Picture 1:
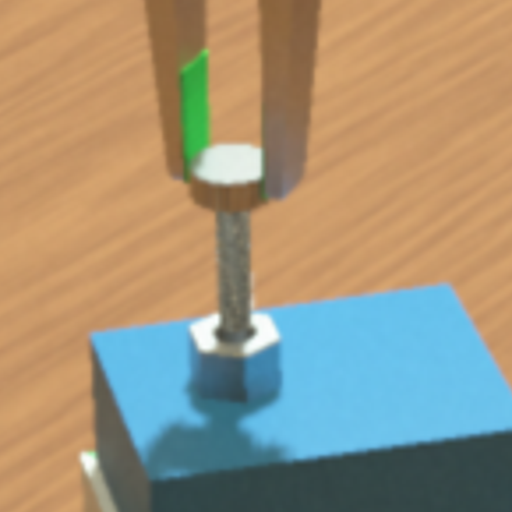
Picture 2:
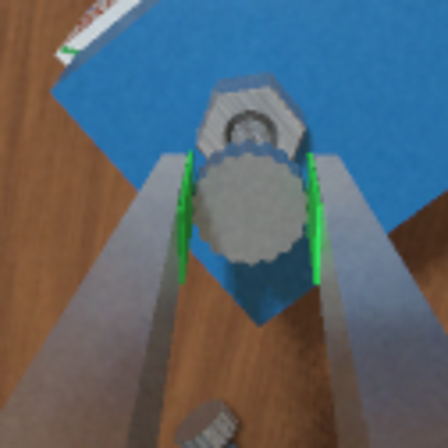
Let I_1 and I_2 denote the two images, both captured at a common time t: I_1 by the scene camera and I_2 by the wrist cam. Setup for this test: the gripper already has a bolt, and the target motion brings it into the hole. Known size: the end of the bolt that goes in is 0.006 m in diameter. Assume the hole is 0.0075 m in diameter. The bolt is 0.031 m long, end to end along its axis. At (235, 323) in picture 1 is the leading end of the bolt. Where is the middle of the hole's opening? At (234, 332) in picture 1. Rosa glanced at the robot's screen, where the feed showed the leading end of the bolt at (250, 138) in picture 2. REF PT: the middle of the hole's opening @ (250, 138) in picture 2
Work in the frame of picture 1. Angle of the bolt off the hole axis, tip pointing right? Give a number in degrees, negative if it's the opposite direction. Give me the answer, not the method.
0
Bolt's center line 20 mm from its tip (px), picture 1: (232, 220)
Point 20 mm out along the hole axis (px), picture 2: (250, 181)
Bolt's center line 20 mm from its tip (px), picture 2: (250, 181)
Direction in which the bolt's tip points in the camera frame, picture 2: [0.01, -0.31, 0.95]
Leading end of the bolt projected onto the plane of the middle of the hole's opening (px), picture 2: (250, 135)
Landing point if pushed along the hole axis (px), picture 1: (235, 331)
